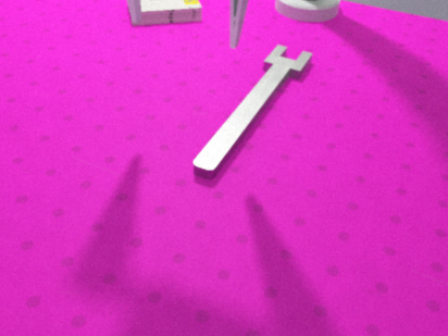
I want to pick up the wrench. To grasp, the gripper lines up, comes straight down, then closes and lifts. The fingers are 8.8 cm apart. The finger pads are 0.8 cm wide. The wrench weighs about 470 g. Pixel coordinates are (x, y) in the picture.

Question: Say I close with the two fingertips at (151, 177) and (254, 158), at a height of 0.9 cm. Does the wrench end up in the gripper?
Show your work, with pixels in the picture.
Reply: Way in: clear.
The fingers overlap it by 0.2 cm from their tips.
They meet a corner or a slope.
That's too steep for friction to hold.
Answer: No.
